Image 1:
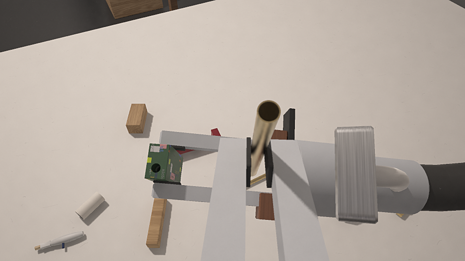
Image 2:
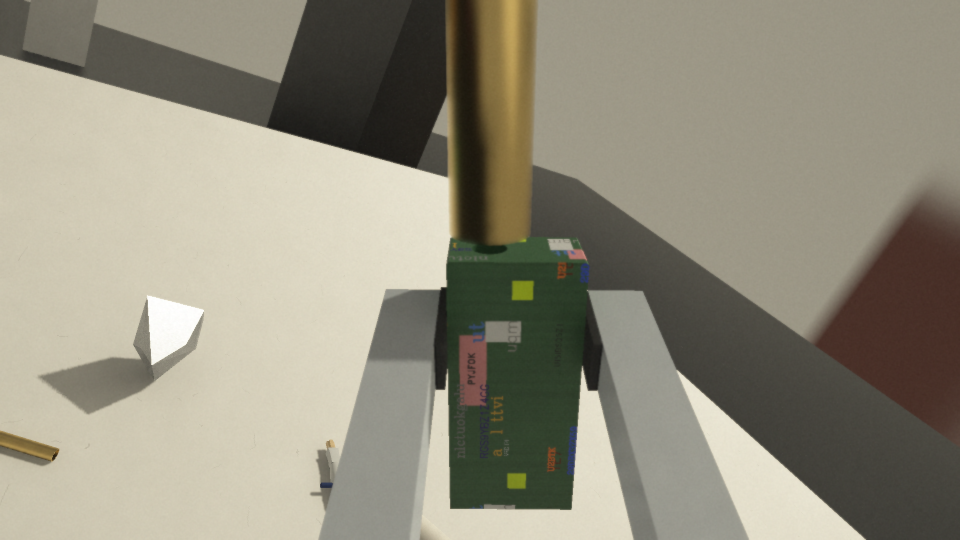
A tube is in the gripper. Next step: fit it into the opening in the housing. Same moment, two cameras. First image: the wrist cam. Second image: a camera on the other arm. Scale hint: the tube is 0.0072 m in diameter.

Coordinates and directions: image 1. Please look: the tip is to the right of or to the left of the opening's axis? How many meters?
0.0794 m right

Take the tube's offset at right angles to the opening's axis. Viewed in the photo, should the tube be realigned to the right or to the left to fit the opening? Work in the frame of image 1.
Left

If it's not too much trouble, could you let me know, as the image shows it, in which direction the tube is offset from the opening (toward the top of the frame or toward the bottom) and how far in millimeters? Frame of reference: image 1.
Toward the bottom of the frame, 7.1 mm

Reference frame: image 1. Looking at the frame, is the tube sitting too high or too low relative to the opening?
Too low

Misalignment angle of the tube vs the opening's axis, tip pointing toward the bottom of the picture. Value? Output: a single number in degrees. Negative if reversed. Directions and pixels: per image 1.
0

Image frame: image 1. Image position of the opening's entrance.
(155, 167)

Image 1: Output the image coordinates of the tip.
(252, 171)

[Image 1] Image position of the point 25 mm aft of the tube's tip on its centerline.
(253, 166)

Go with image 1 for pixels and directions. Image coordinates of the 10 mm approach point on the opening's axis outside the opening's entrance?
(152, 166)

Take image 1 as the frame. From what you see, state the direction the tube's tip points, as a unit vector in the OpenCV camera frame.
[0.03, 0.26, 0.97]

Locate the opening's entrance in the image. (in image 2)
(489, 248)

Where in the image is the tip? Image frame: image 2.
(489, 231)

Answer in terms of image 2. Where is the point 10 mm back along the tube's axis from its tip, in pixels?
(490, 117)

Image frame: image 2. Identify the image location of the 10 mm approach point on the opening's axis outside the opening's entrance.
(490, 204)

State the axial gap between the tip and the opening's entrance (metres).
0.0297

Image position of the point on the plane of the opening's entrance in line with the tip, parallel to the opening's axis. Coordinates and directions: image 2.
(486, 498)

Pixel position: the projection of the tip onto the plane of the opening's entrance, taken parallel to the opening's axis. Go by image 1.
(250, 176)
